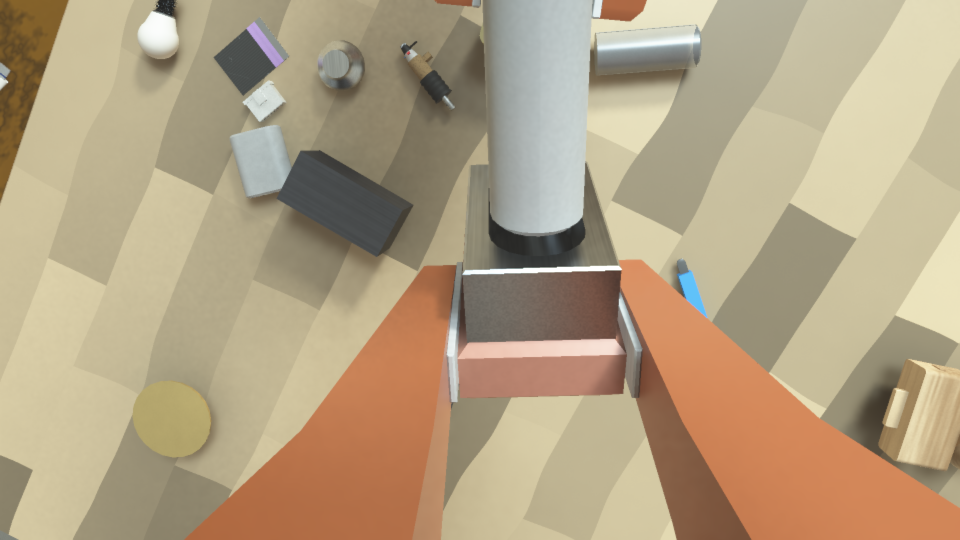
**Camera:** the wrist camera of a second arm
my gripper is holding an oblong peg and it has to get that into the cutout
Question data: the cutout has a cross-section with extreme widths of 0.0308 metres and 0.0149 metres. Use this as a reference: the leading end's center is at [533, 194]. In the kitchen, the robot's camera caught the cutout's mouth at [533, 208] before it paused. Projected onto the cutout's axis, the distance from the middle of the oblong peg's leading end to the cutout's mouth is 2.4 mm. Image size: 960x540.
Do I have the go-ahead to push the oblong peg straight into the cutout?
Yes. It's lined up and straight, so guide it straight in.
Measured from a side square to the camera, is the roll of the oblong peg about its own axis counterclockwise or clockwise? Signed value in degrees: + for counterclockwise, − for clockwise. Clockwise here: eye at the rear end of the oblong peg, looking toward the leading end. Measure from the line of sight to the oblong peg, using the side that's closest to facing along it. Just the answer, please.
3
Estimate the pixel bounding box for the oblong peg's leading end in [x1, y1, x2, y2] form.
[496, 161, 574, 235]
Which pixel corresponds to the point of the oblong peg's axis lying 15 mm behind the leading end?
[533, 104]
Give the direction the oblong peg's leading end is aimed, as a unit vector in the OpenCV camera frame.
[0.04, 0.85, 0.53]
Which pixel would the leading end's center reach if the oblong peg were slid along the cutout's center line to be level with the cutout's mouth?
[533, 208]
